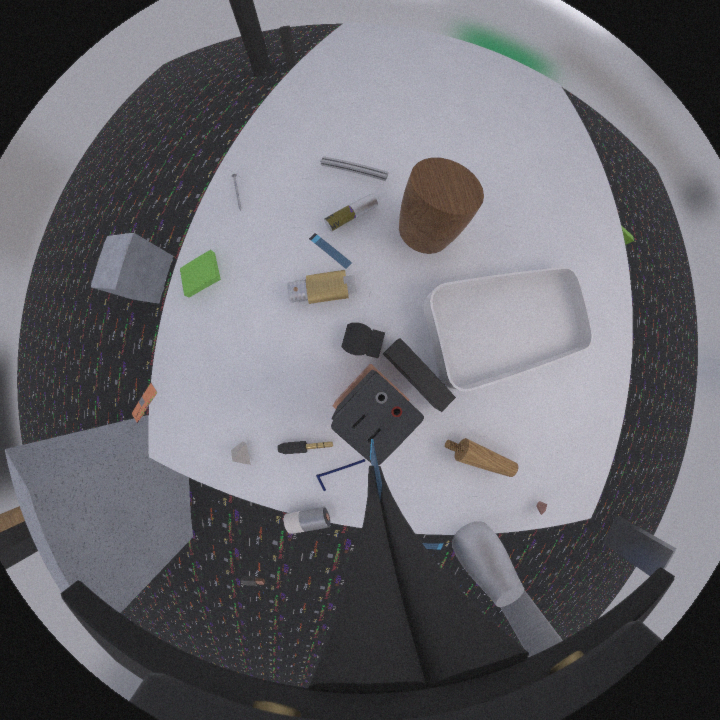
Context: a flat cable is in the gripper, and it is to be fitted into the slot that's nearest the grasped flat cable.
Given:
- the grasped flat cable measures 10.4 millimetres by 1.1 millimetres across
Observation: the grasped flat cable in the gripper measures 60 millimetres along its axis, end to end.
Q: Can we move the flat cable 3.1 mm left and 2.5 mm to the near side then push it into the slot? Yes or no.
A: No. That move goes the wrong way. Roll the flat cable 39.1° clockwise, as seen from its tail end. Shift the flat cable 3.1 mm right and 2.5 mm to the near side. Then slide it straight in.
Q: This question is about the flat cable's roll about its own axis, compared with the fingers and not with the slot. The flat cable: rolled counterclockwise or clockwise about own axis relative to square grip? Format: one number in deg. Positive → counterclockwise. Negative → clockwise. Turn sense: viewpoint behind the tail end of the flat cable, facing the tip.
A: 0.0
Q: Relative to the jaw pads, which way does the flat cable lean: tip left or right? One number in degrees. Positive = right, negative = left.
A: -0.1
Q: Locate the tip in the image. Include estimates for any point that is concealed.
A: [371, 445]
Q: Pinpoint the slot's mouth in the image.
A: [374, 435]
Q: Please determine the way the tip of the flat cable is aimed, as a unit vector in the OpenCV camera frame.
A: [-0.01, 0.02, 1.00]
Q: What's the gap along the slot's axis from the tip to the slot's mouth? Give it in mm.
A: 11.3 mm
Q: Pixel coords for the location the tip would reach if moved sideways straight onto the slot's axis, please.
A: [375, 440]
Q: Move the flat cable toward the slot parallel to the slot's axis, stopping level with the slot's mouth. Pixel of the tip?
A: [370, 440]
